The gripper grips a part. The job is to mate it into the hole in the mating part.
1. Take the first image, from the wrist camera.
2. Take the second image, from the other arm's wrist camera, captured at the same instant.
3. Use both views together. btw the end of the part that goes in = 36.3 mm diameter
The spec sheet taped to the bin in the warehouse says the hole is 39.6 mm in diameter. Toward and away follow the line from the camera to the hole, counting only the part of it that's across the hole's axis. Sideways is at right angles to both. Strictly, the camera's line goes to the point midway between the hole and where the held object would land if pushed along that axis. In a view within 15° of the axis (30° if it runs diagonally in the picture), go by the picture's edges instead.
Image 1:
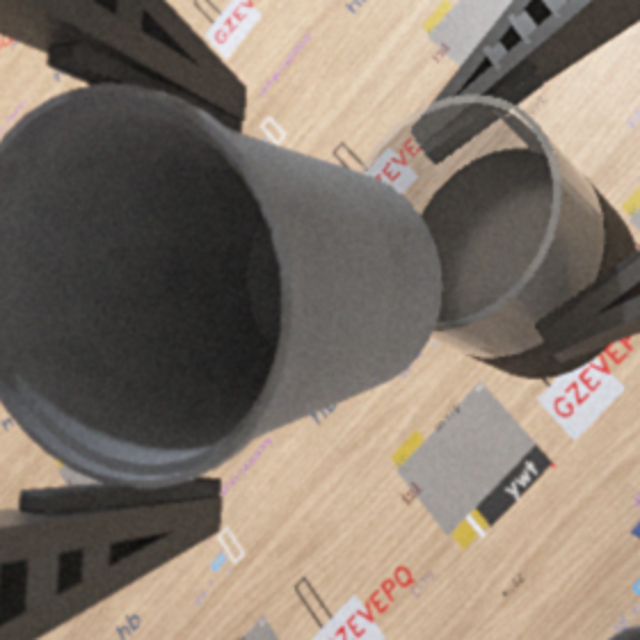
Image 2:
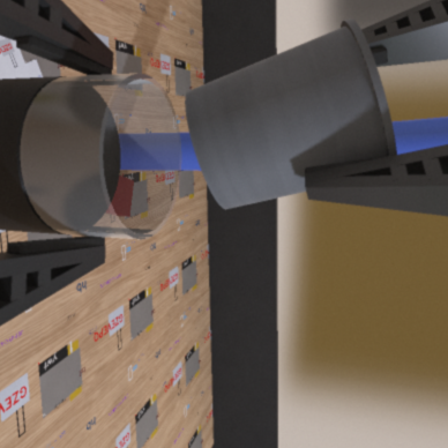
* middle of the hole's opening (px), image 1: [447, 210]
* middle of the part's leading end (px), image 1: [340, 282]
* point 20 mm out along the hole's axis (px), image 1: [381, 162]
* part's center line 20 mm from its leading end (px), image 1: [267, 285]
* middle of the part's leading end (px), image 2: [209, 150]
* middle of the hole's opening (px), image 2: [147, 157]
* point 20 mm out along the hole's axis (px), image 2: [220, 158]
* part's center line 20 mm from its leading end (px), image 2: [274, 130]
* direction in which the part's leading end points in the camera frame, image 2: [-0.95, 0.28, 0.13]
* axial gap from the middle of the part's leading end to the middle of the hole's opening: 10 mm
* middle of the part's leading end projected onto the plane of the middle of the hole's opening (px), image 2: [179, 150]
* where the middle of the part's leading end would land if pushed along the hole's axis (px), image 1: [374, 298]

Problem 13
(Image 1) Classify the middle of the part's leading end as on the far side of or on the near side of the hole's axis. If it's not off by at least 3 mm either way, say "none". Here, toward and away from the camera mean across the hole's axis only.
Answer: far side

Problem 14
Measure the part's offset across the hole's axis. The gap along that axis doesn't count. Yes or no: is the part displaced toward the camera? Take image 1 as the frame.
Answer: No

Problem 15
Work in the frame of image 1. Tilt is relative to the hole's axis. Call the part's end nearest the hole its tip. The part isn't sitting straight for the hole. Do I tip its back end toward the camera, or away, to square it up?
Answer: Away

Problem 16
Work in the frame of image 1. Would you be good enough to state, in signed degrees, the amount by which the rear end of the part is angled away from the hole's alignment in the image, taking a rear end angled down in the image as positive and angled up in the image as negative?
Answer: +13°

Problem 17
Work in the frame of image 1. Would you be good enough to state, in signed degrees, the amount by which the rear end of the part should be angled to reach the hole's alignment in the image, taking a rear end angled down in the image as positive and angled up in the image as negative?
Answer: -13°
